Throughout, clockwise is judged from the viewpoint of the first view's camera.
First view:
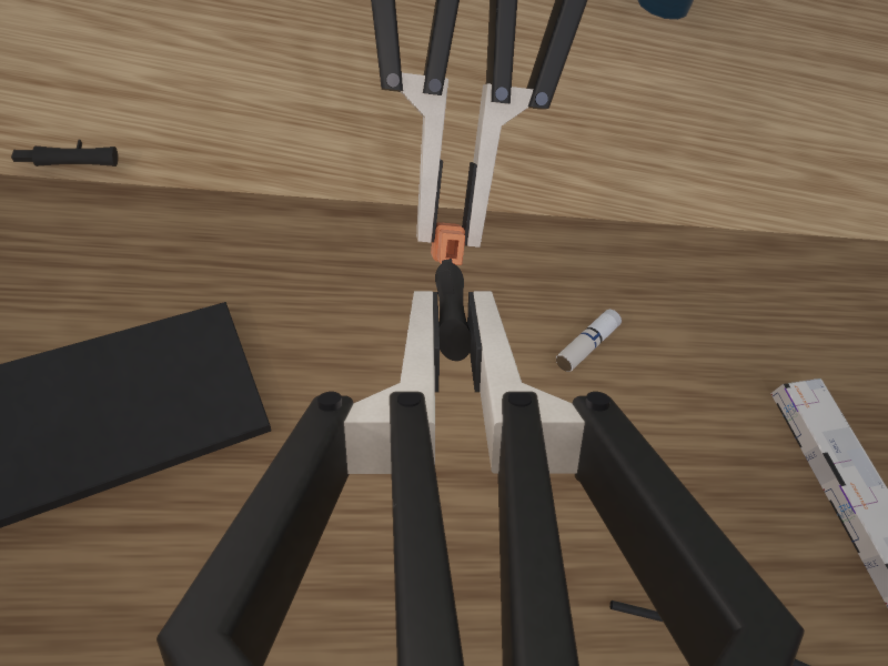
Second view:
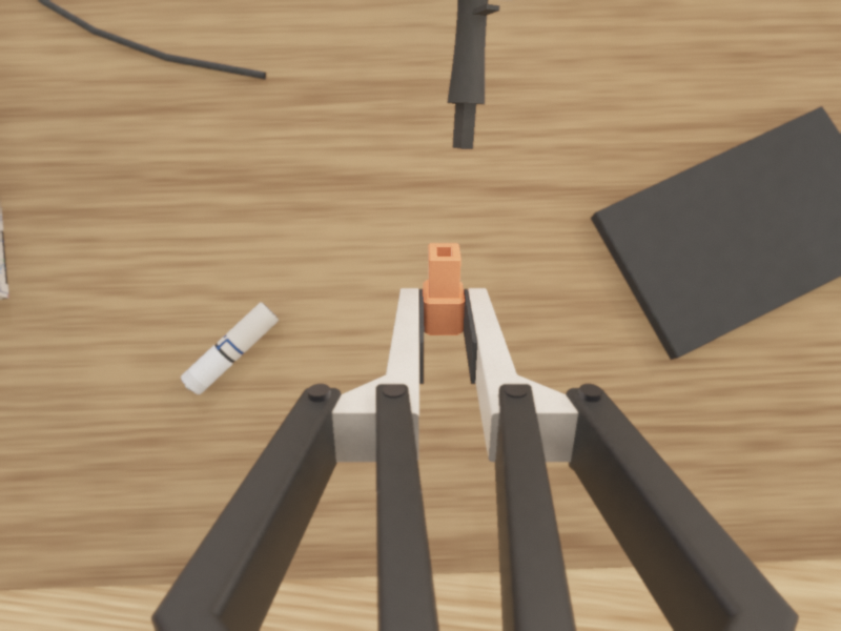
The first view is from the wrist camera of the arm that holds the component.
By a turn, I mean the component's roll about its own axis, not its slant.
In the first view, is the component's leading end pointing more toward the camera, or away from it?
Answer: Away

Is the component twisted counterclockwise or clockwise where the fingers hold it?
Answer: Counterclockwise
